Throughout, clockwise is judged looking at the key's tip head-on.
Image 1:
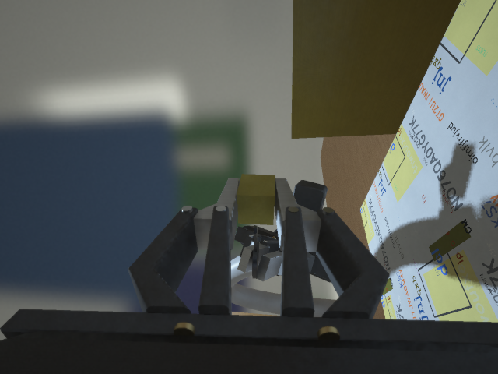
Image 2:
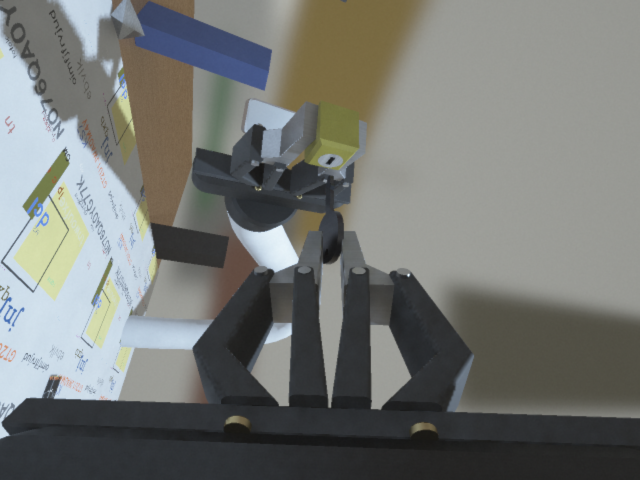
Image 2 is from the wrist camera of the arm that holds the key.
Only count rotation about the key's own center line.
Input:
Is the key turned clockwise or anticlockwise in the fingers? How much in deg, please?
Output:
anticlockwise, 24°
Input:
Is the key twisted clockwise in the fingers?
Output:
no
